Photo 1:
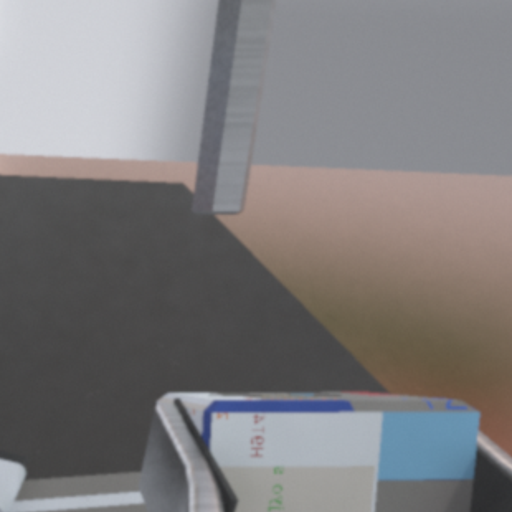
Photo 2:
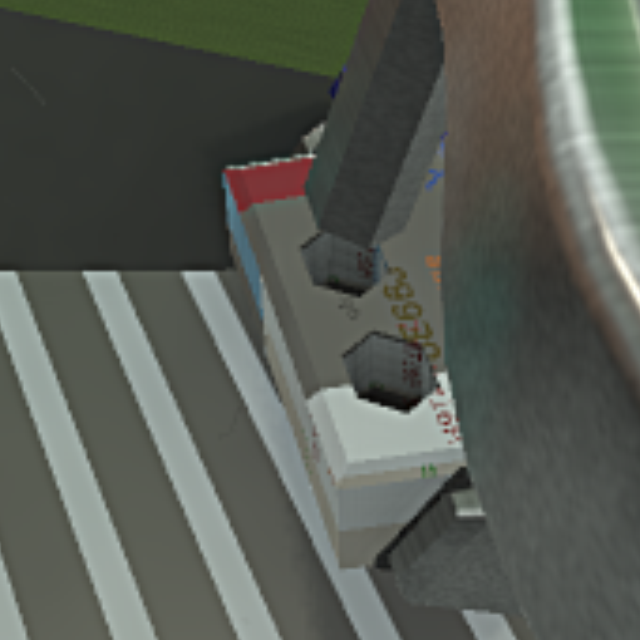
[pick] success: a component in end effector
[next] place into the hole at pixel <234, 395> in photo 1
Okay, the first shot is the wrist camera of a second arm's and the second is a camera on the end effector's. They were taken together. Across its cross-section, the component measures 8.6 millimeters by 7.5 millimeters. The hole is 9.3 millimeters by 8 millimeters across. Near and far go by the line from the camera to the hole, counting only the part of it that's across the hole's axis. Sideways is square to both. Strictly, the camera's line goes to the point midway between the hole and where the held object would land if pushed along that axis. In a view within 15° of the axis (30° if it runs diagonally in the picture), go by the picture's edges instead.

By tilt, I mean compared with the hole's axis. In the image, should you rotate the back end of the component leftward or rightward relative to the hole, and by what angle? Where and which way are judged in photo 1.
Leftward, 5.4°
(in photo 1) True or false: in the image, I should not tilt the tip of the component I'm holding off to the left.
True
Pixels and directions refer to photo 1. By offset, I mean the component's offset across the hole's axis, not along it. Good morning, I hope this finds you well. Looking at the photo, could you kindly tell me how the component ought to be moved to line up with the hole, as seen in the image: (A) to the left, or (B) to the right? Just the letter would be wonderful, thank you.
B
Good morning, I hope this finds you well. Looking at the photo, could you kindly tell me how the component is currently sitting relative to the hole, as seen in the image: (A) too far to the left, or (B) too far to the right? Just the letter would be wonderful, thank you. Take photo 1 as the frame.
A
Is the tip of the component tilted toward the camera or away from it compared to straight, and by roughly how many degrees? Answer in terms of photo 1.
Away from the camera, 13.4°
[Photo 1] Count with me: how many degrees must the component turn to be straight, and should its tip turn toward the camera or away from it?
13.4 degrees, toward the camera.
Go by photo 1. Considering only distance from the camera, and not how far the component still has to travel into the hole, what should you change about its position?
Move it closer to the camera
